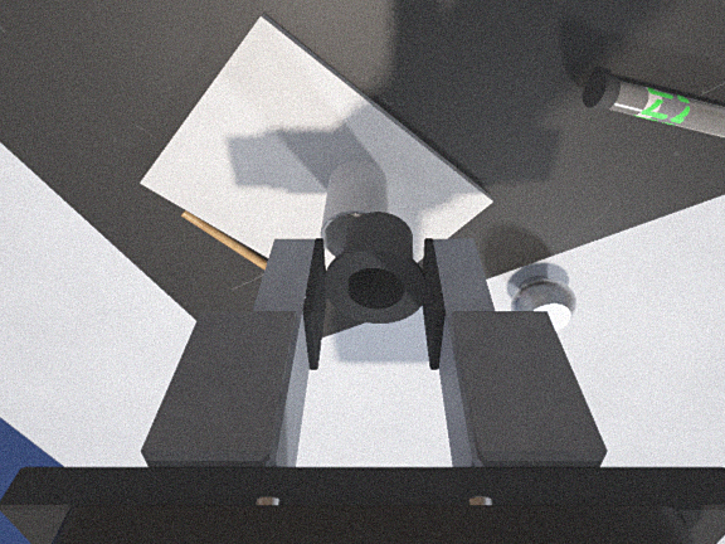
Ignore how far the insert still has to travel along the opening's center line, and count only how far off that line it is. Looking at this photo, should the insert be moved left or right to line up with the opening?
It should be moved left.

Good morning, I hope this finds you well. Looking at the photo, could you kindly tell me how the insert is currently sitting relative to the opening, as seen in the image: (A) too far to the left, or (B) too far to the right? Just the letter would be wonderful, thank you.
B

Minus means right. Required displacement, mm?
8 mm

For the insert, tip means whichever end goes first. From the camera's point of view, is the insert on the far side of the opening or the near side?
The near side

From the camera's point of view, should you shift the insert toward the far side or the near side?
The far side

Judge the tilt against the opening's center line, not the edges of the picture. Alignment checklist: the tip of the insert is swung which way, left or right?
right

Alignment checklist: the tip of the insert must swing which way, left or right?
left
